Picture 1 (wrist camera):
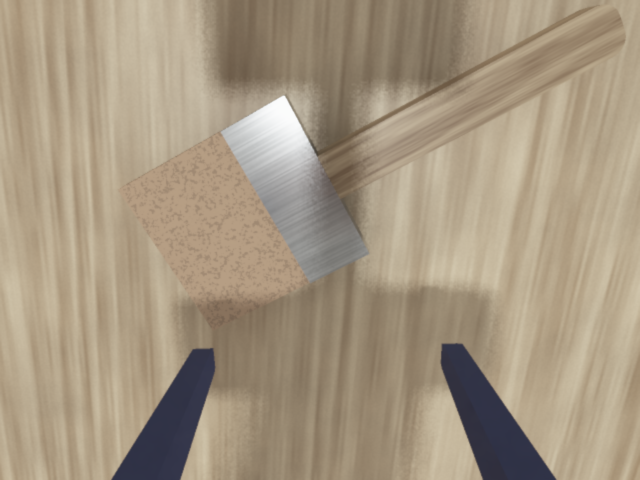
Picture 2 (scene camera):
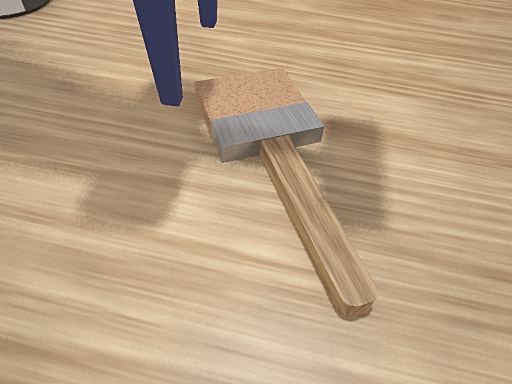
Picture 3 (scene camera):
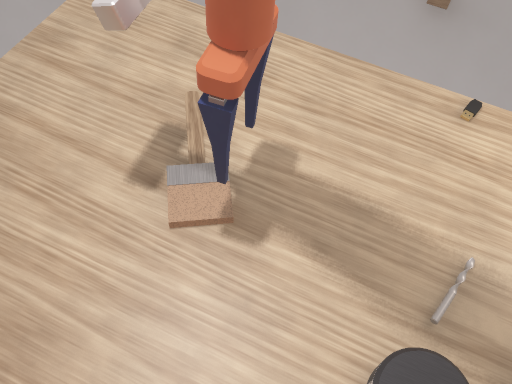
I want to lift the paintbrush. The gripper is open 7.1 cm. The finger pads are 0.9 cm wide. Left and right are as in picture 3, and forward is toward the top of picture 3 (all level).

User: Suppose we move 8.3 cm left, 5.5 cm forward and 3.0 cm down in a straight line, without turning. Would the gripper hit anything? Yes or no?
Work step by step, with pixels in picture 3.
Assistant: Path of the gripper's tip: [236, 152] to [162, 127]
Height above the table: 5.8 cm to 2.8 cm
Nothing is in the way.
Answer: No
